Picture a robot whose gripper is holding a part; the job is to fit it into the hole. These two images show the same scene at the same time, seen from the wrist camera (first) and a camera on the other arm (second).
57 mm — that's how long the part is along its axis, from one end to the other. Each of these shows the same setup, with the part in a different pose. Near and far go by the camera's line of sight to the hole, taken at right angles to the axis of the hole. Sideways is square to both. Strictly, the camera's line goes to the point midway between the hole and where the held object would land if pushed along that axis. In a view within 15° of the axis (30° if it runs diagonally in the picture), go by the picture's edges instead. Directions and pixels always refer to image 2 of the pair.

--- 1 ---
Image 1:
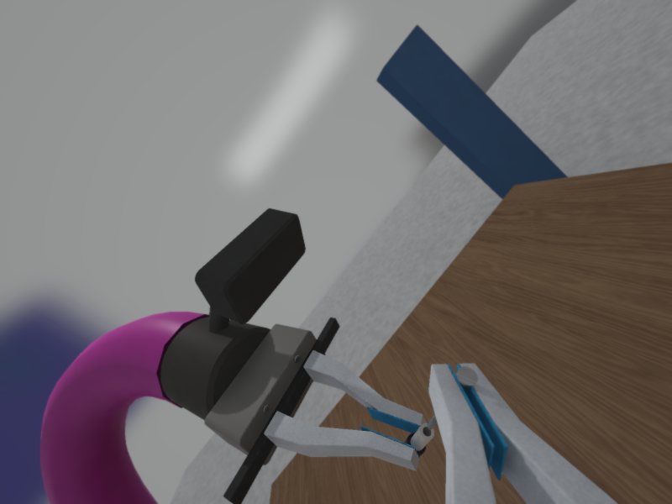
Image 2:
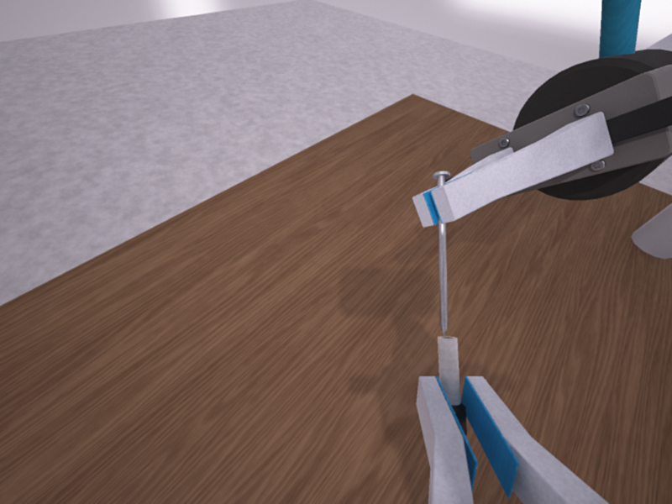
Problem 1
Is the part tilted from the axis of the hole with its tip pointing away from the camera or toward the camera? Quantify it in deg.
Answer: away, 1°
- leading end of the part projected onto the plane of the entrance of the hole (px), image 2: [444, 337]

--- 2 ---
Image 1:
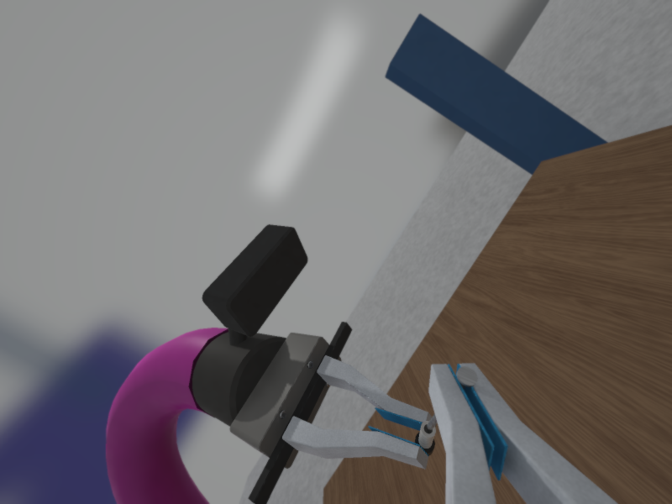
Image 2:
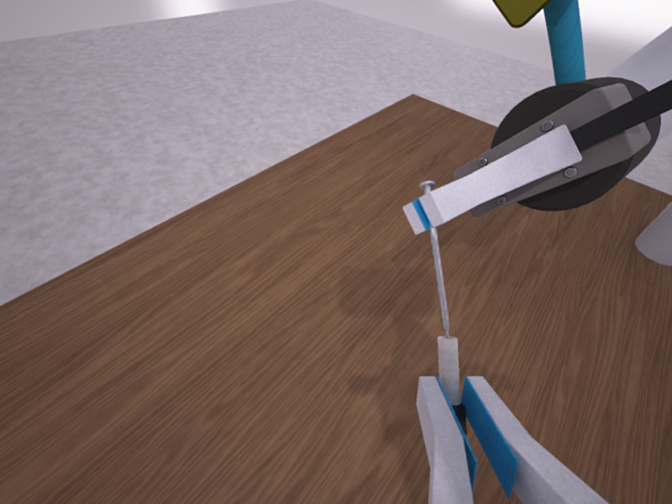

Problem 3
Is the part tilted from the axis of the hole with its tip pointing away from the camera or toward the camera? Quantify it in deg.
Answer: toward, 5°
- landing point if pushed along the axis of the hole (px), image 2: [447, 337]

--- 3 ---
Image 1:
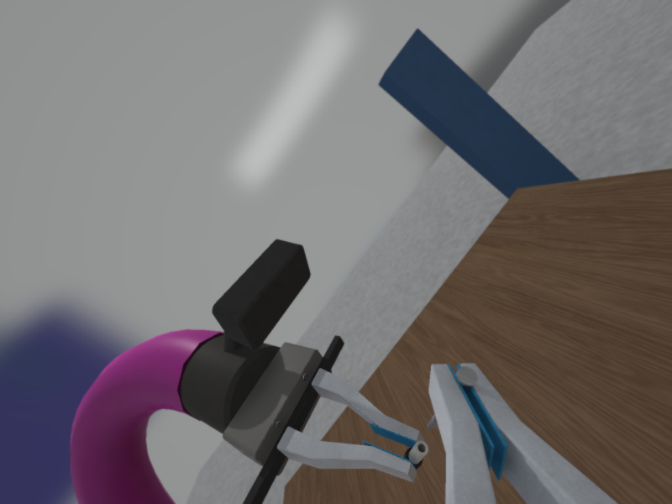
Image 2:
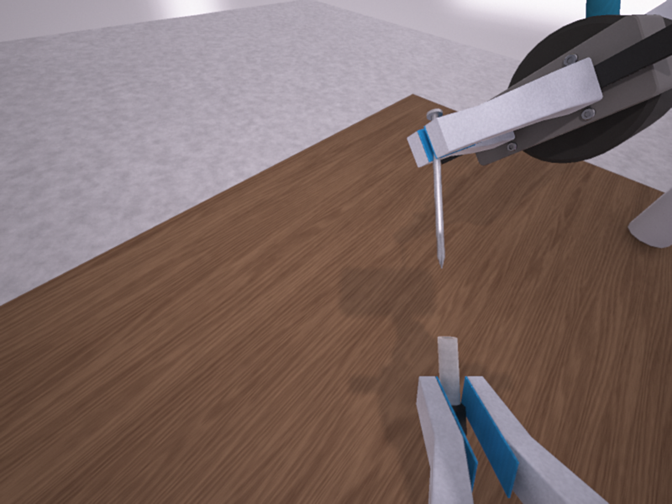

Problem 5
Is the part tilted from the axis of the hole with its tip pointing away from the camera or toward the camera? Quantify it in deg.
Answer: 0°
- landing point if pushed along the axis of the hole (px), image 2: [444, 338]
